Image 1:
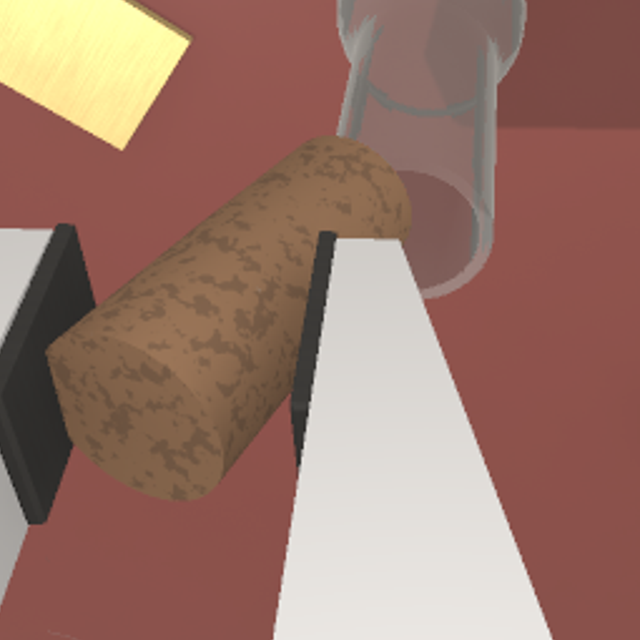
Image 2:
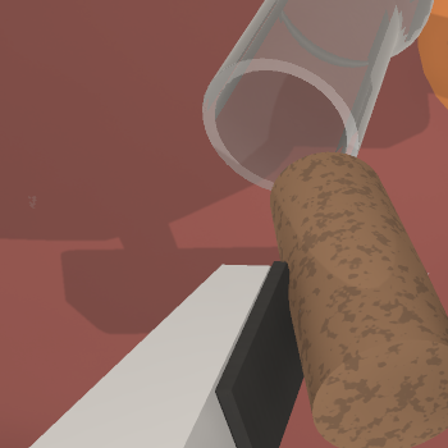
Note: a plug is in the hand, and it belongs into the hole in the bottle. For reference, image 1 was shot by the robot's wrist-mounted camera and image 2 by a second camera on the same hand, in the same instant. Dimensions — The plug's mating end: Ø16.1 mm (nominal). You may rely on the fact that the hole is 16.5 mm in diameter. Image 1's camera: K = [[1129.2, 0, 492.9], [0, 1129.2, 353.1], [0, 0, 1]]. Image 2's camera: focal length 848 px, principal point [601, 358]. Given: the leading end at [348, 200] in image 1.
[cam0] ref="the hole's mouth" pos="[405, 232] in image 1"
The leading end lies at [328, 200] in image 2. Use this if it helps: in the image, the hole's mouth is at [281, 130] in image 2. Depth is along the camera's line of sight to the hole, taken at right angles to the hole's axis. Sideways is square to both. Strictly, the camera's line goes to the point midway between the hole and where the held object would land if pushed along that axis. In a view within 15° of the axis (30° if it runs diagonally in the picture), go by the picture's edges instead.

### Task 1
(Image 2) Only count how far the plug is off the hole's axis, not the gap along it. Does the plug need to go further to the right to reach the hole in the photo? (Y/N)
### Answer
N

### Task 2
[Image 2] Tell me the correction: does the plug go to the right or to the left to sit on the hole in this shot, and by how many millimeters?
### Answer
To the left, 8.5 millimeters

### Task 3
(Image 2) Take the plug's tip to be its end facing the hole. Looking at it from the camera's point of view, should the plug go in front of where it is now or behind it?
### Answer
front

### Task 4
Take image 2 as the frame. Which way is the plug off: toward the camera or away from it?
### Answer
Away from the camera, 3.8 mm.
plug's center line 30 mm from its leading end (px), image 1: [181, 369]
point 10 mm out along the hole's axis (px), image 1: [399, 290]
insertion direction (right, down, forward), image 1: [0.01, -0.68, 0.74]
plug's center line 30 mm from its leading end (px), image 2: [381, 355]
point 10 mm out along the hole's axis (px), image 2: [262, 171]
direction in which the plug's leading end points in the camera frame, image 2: [-0.39, -0.68, 0.62]
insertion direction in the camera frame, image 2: [-0.03, -0.69, 0.72]
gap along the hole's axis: 4.7 mm
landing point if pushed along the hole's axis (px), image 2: [335, 181]
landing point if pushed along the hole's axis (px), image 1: [352, 174]
